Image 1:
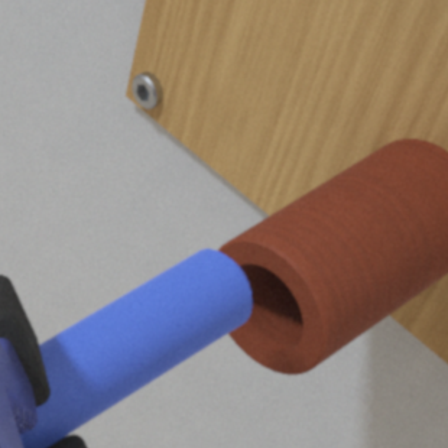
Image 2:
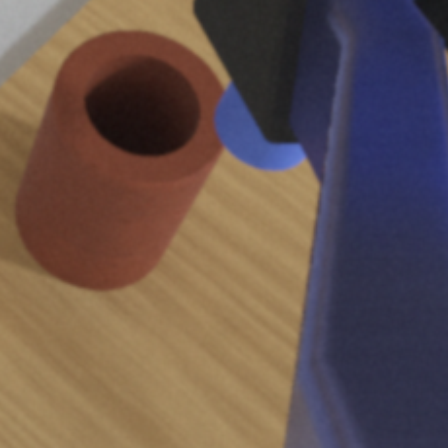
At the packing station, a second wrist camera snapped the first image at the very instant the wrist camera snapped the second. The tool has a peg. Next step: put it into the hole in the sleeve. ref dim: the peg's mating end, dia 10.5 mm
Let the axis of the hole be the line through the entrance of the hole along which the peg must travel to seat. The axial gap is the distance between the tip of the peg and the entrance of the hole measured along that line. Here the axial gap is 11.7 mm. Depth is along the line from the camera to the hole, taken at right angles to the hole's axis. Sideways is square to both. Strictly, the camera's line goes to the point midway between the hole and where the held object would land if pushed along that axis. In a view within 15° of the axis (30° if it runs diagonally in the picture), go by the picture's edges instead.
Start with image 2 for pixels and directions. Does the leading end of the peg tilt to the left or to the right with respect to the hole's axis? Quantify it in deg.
0°
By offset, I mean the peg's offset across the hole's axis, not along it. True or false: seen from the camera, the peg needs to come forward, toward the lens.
False
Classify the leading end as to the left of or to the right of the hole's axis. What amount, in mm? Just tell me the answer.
12.7 mm right
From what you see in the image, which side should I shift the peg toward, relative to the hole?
The left
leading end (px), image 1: (226, 284)
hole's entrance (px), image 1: (263, 309)
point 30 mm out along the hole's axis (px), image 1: (102, 415)
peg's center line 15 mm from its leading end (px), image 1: (136, 338)
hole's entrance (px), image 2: (142, 104)
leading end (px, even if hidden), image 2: (261, 131)
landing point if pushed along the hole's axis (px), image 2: (233, 175)
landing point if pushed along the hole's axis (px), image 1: (290, 243)
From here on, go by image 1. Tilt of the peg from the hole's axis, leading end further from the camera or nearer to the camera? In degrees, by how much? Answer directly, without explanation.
1° nearer
